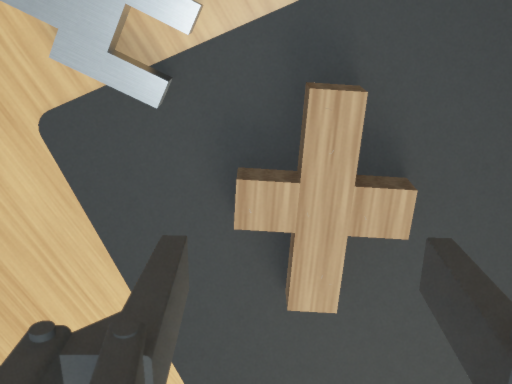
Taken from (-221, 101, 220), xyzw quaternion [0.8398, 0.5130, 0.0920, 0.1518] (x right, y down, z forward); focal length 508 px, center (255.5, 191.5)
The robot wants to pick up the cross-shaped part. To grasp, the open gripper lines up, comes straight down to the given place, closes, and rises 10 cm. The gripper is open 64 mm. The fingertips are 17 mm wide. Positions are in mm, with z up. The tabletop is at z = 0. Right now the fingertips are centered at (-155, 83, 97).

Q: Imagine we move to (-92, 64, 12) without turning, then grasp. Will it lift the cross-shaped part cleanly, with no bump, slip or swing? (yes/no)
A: yes
